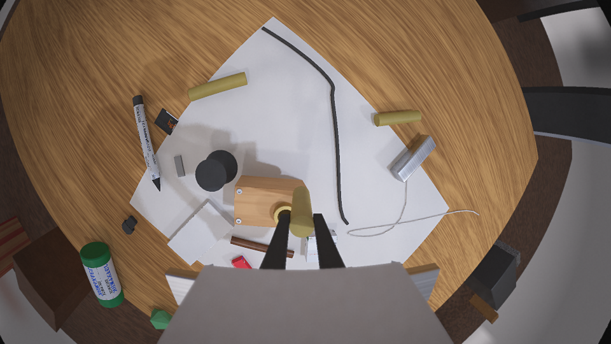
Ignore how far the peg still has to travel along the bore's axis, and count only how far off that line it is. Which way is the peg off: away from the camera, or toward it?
toward
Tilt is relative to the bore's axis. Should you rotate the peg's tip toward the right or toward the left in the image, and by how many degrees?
Toward the left, 7°
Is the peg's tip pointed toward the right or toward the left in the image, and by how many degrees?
Toward the right, 7°
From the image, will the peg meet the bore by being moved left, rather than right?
Yes
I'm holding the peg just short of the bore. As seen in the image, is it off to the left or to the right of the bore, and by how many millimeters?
To the right, 22.1 mm
